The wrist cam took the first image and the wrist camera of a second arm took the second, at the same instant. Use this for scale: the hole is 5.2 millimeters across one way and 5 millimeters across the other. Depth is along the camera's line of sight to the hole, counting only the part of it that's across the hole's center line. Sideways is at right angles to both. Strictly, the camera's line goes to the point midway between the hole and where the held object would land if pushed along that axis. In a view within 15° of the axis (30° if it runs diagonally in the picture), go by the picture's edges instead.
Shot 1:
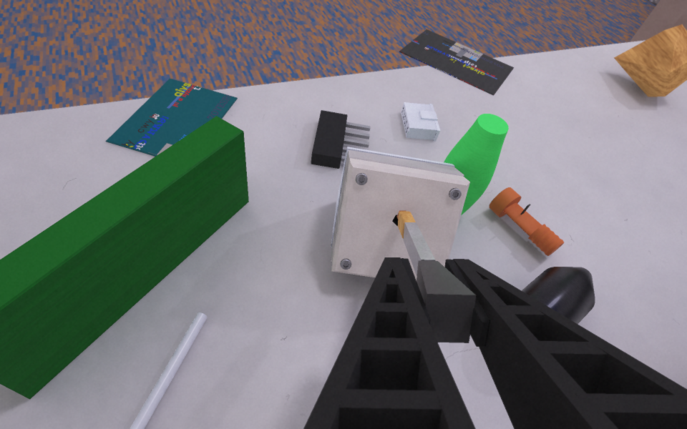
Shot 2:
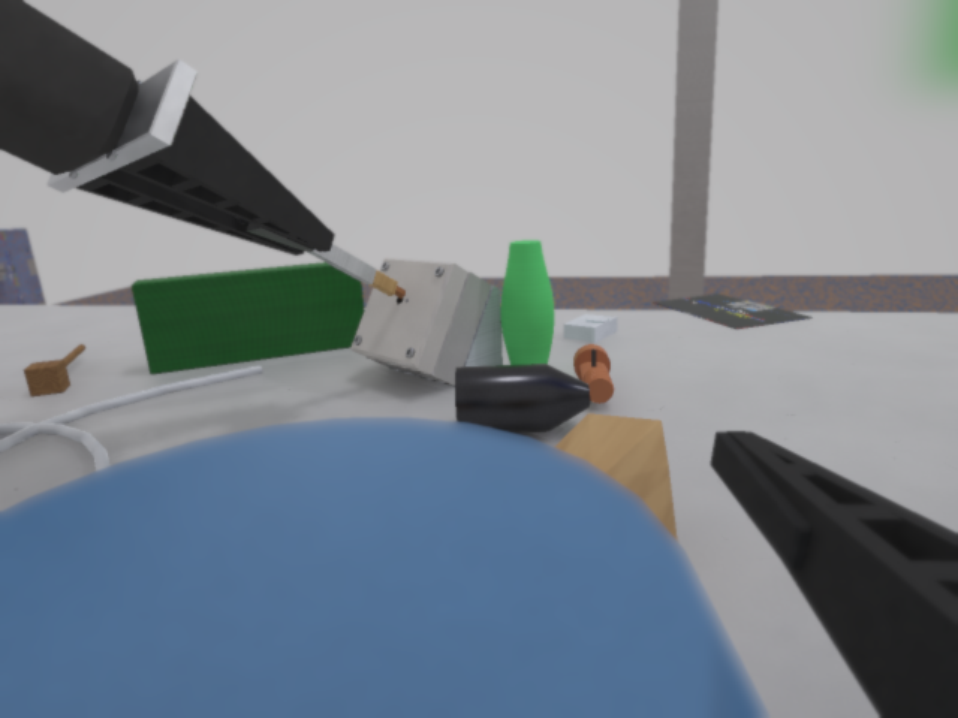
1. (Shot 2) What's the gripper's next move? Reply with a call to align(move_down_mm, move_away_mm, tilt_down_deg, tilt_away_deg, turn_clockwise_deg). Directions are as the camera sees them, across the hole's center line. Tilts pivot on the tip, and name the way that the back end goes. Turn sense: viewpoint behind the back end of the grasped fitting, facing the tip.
align(2.8, 0.3, 1, -1, 8)

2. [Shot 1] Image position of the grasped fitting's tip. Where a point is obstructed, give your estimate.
(402,214)

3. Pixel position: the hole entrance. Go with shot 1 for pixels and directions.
(398,220)

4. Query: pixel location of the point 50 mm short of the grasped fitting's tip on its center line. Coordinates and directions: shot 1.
(425,268)

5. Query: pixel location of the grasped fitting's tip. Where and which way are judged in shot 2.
(402,294)

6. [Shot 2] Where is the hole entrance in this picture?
(399,299)

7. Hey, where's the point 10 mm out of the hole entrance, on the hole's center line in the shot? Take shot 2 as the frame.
(384,291)

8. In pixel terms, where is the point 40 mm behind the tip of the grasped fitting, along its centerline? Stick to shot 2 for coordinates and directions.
(335,256)

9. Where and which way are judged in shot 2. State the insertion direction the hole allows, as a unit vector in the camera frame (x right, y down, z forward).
[0.62, 0.30, 0.72]

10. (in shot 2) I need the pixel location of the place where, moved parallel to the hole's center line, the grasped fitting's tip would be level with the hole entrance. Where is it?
(403,294)

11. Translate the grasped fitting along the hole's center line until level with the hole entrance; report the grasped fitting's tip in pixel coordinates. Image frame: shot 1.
(402,214)

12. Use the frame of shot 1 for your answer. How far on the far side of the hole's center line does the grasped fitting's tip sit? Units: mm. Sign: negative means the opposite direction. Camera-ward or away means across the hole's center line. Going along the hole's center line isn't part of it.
-1.7
